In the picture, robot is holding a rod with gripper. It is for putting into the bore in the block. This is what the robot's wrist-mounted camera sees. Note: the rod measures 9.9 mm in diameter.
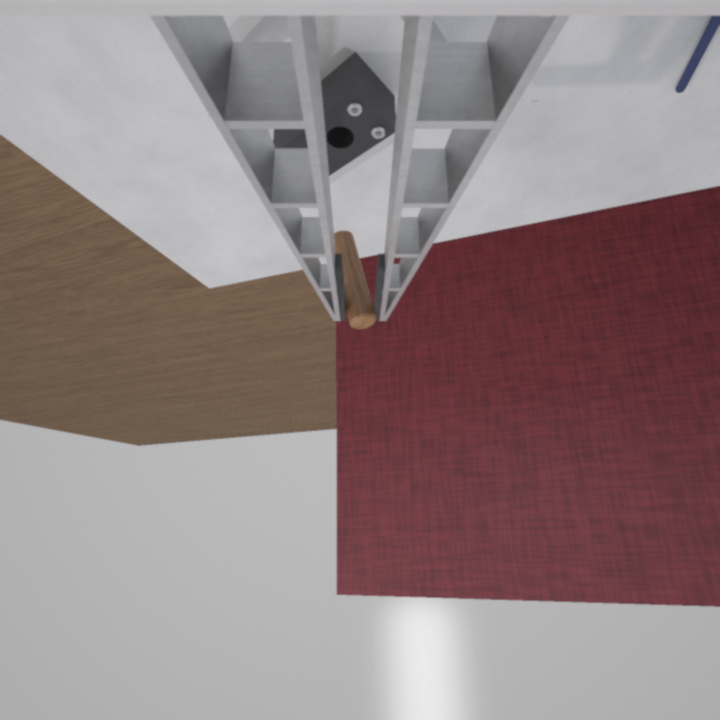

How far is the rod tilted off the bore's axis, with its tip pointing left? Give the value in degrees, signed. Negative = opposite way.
+11.4
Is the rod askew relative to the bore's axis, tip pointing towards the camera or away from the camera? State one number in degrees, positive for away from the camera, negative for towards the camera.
+6.3
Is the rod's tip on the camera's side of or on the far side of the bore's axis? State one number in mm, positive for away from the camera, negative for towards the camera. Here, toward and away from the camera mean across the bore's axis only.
+6.0
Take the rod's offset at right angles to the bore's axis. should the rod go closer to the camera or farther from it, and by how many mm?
closer to the camera, 6.0 mm
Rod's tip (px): (341, 237)
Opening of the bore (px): (340, 137)
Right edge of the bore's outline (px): (354, 138)
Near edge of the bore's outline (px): (340, 126)
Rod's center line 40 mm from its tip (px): (363, 321)
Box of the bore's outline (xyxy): [326, 126, 354, 148]
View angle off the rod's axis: 49.9 deg
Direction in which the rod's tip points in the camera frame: [-0.22, -0.88, 0.42]
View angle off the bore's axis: 44.1 deg
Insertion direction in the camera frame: [-0.02, -0.94, 0.34]
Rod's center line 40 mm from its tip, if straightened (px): (341, 329)
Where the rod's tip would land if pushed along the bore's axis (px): (340, 148)
